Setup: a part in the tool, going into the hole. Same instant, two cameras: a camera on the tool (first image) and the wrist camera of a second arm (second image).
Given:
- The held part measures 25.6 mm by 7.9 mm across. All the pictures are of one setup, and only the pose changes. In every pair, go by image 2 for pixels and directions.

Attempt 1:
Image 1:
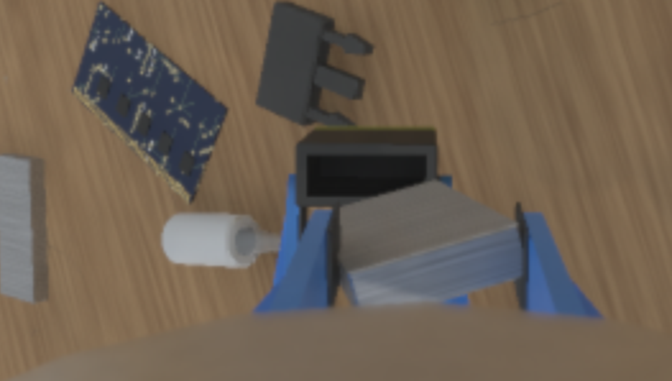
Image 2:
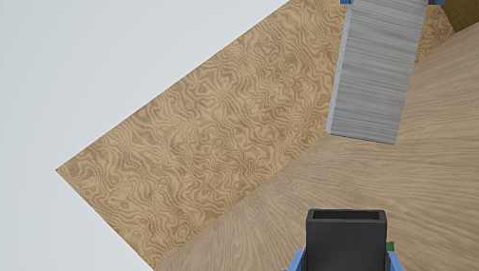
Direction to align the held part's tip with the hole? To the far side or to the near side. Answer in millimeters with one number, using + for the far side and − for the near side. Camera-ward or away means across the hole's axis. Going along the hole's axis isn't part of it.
3.6
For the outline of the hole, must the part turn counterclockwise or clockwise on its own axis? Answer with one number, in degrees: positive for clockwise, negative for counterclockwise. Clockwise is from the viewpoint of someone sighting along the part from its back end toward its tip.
15
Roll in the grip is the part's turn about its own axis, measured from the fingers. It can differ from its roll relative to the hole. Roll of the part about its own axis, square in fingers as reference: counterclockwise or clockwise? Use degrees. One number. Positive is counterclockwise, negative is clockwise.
15
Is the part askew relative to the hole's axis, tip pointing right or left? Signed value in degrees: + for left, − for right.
10
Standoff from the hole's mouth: 32.1 mm

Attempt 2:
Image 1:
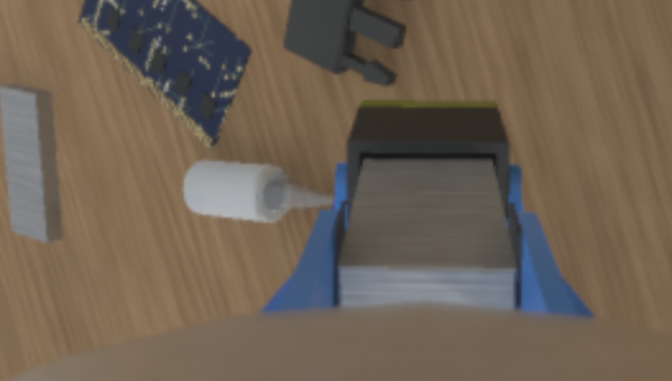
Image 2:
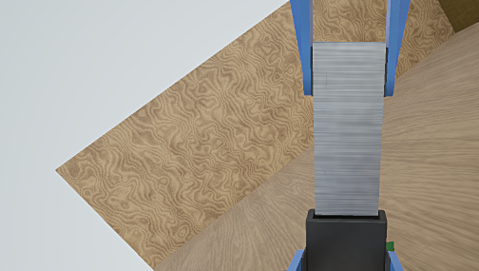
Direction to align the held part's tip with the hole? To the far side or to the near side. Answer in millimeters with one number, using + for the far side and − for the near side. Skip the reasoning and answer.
0.0
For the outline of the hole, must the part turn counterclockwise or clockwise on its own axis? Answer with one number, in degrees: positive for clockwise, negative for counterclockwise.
0
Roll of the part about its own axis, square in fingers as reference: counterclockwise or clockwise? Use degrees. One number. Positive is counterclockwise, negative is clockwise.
0
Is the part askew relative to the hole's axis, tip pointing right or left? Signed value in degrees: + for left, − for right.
0
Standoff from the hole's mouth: 0.9 mm
